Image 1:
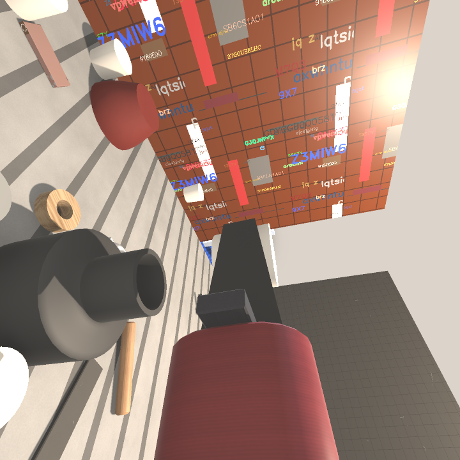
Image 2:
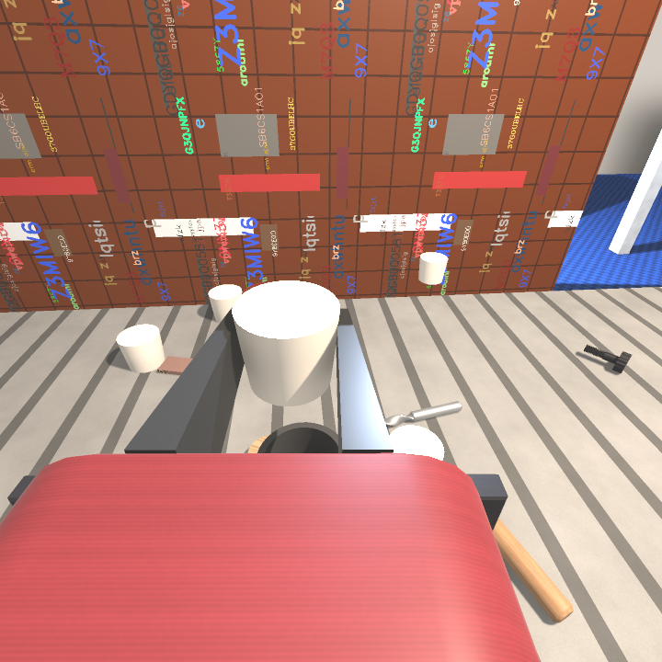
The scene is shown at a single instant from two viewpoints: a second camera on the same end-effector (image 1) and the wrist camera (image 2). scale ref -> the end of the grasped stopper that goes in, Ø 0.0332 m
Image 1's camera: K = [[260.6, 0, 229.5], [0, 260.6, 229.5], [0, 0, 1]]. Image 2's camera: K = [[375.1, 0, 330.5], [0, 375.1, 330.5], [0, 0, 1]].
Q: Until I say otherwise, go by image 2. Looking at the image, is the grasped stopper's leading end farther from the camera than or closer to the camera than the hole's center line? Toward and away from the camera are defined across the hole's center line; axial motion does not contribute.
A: Farther

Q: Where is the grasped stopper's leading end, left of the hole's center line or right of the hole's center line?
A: Left

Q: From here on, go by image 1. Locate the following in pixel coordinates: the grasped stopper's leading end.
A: (219, 261)

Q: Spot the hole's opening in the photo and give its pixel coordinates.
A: (151, 281)

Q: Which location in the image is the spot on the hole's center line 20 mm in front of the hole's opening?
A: (182, 276)

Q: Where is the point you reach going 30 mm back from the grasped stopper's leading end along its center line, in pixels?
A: (271, 254)

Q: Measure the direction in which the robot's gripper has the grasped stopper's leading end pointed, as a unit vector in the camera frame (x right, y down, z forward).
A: [-0.97, 0.14, 0.19]

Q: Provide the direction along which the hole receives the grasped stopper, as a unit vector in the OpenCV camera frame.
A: [-0.97, 0.18, 0.17]

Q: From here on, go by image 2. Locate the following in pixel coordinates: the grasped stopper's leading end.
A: (290, 376)

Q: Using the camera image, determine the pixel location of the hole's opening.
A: (302, 457)

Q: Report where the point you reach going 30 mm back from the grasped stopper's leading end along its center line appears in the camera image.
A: (287, 309)

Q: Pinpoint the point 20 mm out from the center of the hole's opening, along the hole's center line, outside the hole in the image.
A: (300, 425)

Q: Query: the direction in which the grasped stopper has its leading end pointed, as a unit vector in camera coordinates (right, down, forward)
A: [-0.02, 0.81, 0.59]

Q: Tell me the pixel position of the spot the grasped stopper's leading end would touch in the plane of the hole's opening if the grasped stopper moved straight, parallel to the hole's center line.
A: (295, 449)

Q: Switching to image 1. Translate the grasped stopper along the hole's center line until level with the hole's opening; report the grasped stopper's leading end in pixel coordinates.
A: (151, 272)

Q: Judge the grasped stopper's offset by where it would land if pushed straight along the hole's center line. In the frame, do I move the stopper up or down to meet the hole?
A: down

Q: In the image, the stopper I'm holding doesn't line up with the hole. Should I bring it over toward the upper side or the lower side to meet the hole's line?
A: lower
